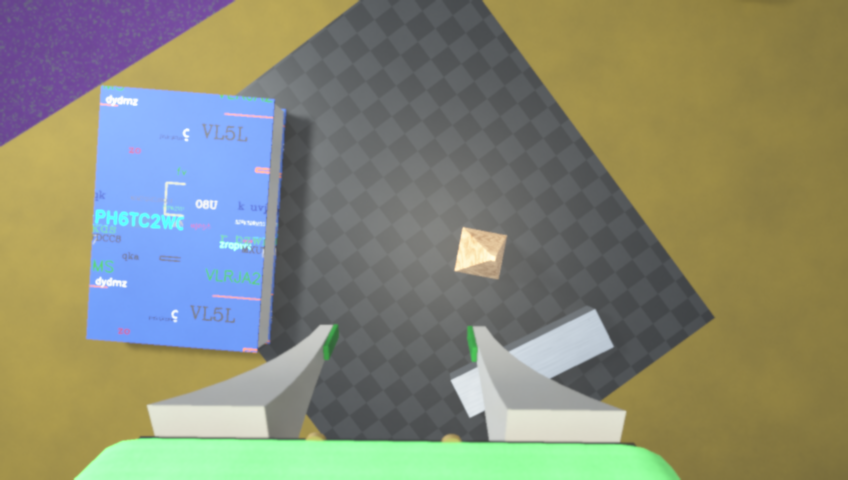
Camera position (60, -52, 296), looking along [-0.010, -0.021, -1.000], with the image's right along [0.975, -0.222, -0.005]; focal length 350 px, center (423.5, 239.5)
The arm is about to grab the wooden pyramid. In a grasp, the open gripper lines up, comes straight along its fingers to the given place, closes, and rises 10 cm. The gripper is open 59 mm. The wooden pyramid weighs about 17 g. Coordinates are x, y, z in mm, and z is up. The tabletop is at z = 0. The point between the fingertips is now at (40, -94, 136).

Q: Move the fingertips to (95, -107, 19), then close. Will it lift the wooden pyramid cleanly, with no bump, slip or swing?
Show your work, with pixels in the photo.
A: Open fingertips: (446, 290) and (521, 290)
Their height above the table: 19 mm
Way in: clear.
Between the pads: nothing. They close 13 mm to the side of it.
Answer: No.
